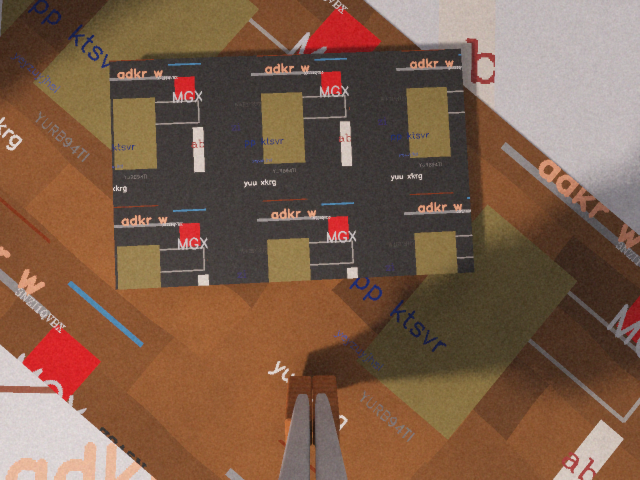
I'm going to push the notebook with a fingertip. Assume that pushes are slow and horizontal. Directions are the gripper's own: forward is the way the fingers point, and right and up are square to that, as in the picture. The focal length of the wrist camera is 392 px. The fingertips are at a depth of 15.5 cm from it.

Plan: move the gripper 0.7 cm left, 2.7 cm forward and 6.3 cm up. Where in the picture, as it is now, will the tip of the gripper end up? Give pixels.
(293, 215)

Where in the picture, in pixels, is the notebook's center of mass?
(292, 169)

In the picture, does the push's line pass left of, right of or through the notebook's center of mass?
Through it

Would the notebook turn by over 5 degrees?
No.

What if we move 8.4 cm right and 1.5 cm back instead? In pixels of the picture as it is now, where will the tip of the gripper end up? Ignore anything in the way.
(541, 412)
